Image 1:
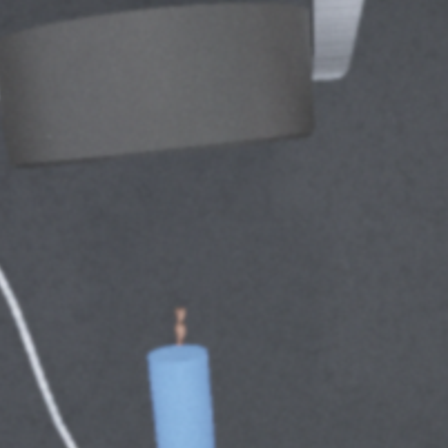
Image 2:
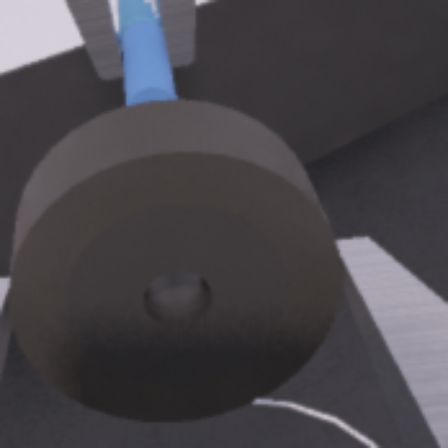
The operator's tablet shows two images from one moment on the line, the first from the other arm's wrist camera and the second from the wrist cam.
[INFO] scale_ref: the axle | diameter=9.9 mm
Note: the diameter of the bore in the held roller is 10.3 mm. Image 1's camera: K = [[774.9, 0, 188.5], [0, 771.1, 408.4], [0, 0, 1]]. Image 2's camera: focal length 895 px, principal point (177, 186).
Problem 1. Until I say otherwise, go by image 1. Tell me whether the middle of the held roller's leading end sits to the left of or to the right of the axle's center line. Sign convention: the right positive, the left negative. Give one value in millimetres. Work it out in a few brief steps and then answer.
Leading end at (162, 151), axle at (177, 353)
Gap along the axis ≈ 32.6 mm
Pushed straight on, it lands at (180, 341)
Its miss has a component of 4.1 px to the right
Scale that way ≈ 5.71 px/mm
Offset = 4.1 / 5.71 = 0.7 mm
=> 0.7

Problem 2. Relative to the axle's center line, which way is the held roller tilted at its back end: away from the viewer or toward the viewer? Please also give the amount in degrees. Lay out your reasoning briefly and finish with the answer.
If it were straight, the held roller would be seen about 88° from end-on
It's seen about 89° from end-on
Its back end leans 89 - 88 = 1° away from the viewer, so its leading end points toward the viewer
=> away, 1 deg

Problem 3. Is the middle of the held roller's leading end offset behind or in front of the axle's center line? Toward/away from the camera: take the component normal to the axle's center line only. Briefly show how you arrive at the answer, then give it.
Image 1: leading end at (162, 151), axle at (177, 353)
Image 2: leading end at (167, 234), axle at (152, 111)
Let g be the gap along the axis, d the offset away from image 1's camera, and s the offset to the right in image 1
s ≈ 0.7 mm
In image 1 it looks 33.4 mm out along the axis: 0.96 g + 0.29 d = 33.4
In image 2 it looks 20.5 mm out along the axis: 0.42 g + 0.91 d + 0.09 s = 20.5
Solving: g = 32.5 mm, d = 7.4 mm
=> behind

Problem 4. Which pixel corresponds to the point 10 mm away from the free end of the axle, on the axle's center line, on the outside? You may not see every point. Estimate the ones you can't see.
(171, 296)

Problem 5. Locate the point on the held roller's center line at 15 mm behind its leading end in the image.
(151, 52)

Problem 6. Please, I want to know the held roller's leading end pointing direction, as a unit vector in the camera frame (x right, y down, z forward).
[0.10, 0.94, 0.34]

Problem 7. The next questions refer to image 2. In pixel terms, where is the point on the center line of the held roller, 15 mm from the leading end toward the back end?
(176, 288)

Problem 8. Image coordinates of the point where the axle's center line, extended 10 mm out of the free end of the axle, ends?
(155, 133)

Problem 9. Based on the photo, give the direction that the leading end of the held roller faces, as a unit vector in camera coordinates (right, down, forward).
[-0.10, -0.50, 0.86]

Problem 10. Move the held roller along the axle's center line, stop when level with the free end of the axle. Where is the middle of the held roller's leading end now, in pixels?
(156, 146)
